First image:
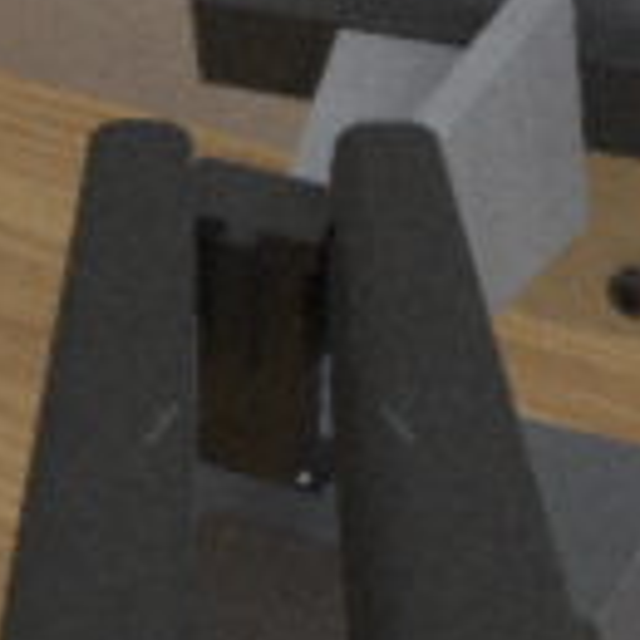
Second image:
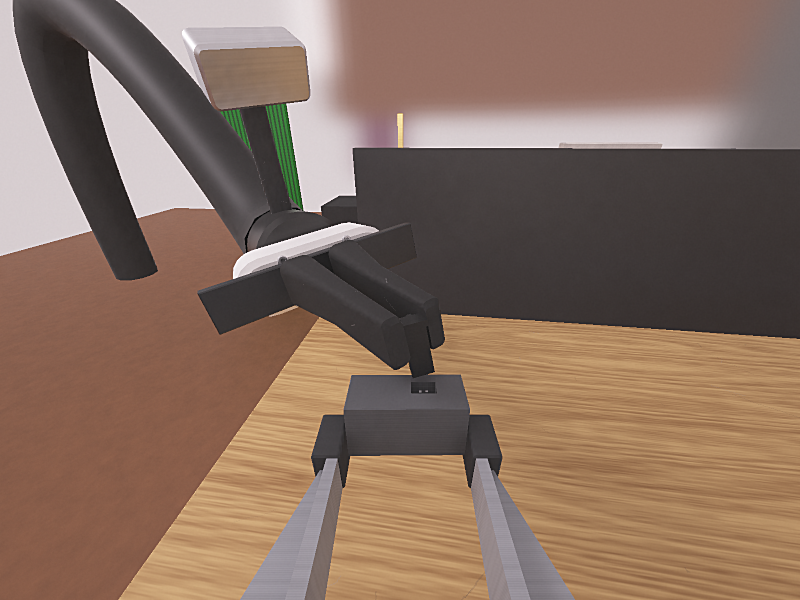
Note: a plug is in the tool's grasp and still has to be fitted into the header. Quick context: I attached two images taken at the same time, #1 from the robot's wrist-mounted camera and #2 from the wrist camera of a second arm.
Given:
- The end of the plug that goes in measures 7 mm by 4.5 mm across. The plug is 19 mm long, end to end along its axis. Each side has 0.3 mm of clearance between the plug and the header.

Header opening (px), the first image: (284, 455)
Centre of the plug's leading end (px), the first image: (250, 450)
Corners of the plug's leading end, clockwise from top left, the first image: (207, 410), (319, 441), (294, 493), (179, 460)
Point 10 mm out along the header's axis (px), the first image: (259, 320)
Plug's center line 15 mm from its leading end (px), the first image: (256, 251)
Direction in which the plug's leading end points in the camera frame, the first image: [0.01, 0.83, 0.56]
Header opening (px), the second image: (423, 387)
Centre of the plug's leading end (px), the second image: (422, 371)
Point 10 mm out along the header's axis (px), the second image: (424, 360)
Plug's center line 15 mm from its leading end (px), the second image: (413, 330)
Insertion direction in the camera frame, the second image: [0.00, 0.91, 0.42]
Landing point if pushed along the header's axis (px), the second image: (422, 379)
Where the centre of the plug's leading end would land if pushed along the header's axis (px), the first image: (258, 493)
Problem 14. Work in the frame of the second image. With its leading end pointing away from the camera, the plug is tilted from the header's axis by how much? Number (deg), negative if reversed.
1.2
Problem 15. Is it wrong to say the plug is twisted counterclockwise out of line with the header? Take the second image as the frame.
No
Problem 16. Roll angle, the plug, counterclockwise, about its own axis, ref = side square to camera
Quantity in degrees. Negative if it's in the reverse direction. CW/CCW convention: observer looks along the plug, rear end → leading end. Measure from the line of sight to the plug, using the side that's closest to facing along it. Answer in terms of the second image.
5.3
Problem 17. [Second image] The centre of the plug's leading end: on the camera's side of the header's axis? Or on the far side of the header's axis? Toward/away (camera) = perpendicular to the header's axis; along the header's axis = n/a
Far side
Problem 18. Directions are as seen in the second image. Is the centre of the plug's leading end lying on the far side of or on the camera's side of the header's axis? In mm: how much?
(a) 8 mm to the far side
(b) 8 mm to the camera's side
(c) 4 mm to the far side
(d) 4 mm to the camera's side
c
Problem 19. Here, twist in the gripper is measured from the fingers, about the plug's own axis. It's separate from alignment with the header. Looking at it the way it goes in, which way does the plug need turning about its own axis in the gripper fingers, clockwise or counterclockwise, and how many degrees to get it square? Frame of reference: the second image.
21.3° counterclockwise
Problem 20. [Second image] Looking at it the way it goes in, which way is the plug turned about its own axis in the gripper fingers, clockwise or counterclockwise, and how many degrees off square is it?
21.3° clockwise
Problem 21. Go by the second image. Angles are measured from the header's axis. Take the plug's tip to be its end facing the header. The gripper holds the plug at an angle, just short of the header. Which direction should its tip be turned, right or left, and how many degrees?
Left, 11.1 degrees
